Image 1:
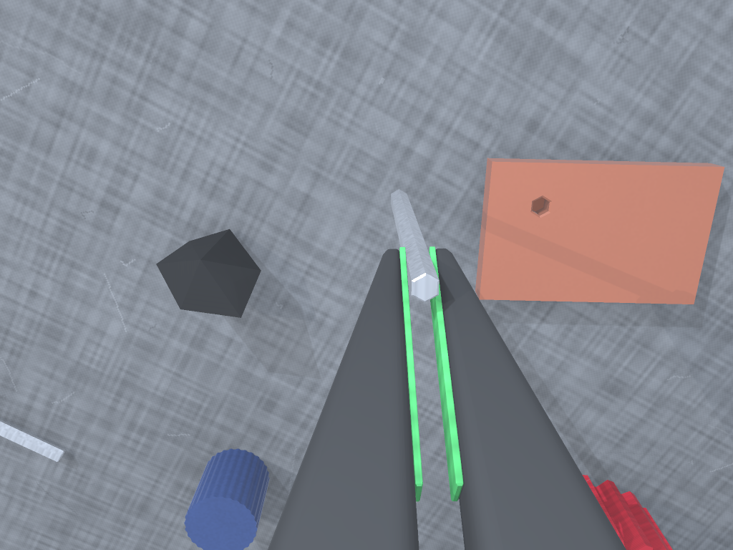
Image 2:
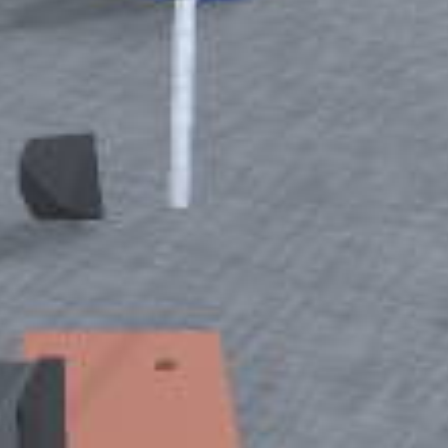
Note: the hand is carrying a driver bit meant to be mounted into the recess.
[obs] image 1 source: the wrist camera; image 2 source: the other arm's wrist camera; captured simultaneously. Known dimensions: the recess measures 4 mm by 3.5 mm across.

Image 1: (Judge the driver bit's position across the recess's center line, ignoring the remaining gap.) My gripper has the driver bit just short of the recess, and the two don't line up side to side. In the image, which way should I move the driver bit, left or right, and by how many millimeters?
Right, 30.9 mm

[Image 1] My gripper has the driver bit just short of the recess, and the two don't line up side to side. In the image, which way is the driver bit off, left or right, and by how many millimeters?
Left, 30.9 mm

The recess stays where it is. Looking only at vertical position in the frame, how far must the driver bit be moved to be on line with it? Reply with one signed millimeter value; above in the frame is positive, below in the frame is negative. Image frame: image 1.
-4.6 mm
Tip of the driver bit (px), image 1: (398, 198)
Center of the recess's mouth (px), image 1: (541, 206)
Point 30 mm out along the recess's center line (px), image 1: (593, 247)
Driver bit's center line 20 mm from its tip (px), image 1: (406, 224)
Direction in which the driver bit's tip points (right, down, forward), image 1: [0.00, -0.33, 0.95]
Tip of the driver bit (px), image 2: (179, 205)
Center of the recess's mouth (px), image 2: (163, 363)
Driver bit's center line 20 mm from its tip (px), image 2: (182, 90)
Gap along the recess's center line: 13.5 mm
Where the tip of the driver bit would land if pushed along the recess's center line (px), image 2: (177, 281)
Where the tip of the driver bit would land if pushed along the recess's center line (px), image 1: (395, 184)
